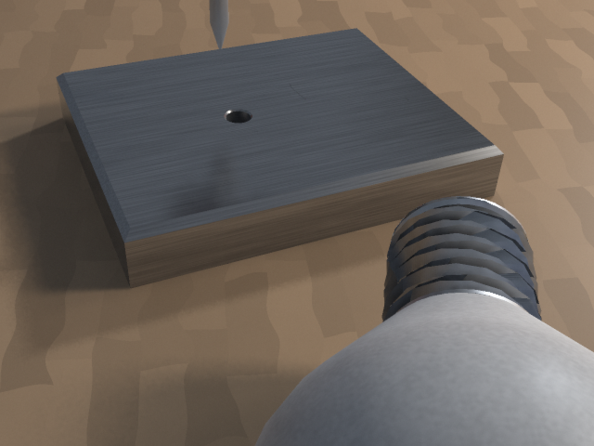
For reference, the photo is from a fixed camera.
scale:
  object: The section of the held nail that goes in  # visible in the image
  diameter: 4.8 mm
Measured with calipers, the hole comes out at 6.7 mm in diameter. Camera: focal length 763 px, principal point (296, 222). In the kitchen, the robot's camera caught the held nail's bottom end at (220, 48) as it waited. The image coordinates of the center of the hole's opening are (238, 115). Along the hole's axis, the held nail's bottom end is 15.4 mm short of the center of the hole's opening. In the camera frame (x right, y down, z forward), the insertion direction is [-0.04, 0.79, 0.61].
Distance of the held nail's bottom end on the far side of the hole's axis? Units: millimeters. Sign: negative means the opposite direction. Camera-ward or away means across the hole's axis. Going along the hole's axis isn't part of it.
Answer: 8.3
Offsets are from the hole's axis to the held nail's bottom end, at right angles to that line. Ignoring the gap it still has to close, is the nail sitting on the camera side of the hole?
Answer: No
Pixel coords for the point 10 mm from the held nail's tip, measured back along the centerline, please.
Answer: (219, 12)
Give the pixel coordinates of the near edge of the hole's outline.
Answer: (238, 122)
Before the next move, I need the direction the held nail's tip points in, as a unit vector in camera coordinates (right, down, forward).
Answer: [-0.04, 0.79, 0.62]
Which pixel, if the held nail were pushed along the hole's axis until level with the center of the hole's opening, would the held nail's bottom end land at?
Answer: (221, 100)
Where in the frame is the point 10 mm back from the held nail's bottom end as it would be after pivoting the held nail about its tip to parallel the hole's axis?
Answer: (219, 12)
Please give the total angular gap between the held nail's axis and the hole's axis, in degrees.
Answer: 0°
